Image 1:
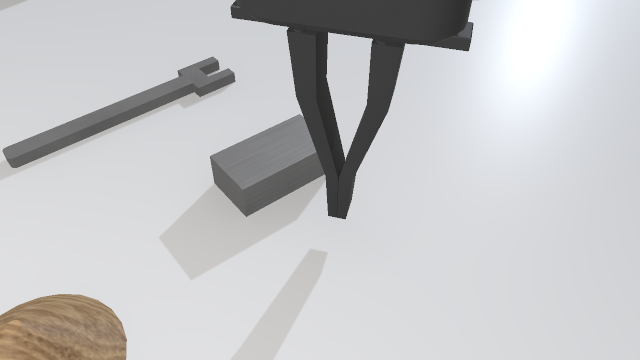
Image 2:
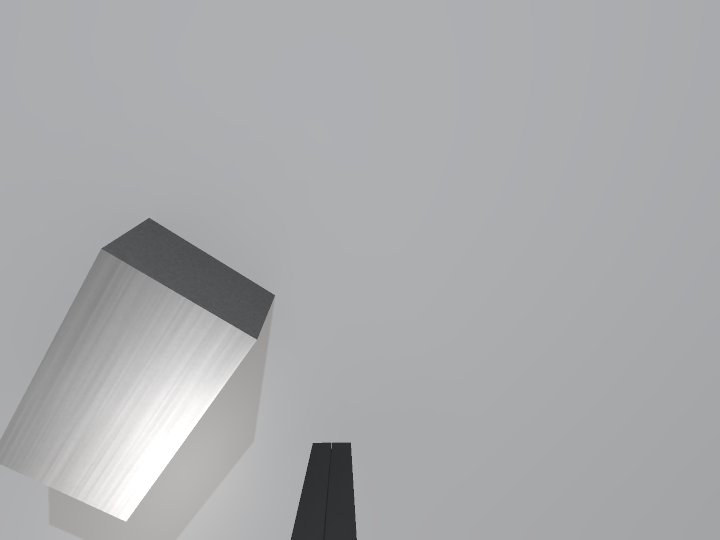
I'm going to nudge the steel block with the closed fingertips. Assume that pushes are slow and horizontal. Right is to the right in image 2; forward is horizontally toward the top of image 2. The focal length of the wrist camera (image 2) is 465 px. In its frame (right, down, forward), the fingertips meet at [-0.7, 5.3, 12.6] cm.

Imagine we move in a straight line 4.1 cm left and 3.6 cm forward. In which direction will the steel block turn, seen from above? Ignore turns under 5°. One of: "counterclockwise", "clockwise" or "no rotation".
counterclockwise
